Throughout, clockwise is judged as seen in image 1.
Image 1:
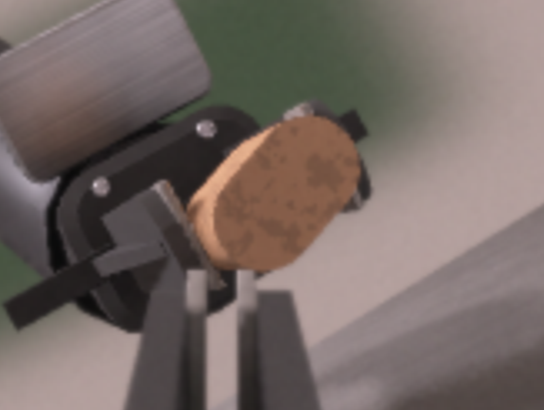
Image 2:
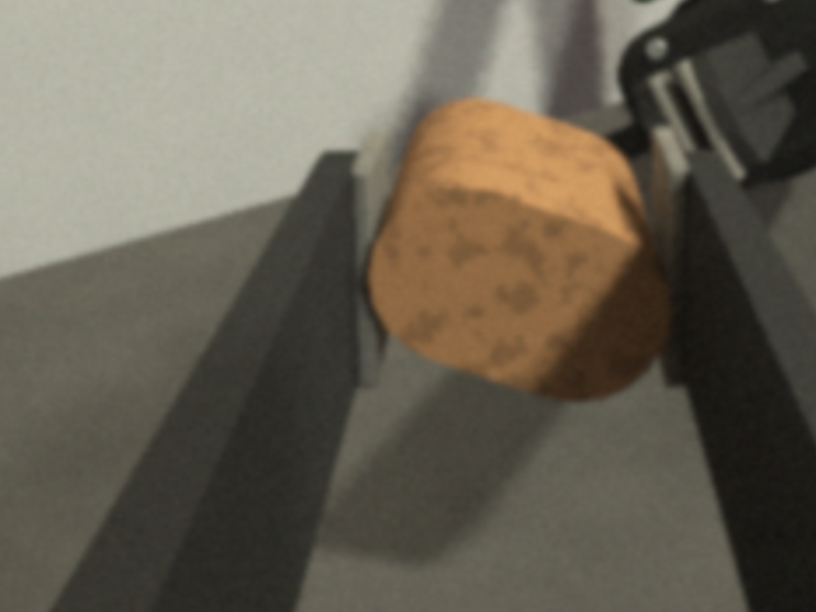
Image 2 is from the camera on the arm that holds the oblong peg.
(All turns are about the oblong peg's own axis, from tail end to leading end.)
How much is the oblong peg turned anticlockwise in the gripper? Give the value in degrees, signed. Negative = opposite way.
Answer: 20

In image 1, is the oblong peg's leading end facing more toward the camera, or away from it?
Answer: Toward

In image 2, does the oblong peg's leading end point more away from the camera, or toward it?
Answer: Away

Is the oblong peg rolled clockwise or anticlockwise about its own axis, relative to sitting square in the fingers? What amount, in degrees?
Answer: 20 deg anticlockwise
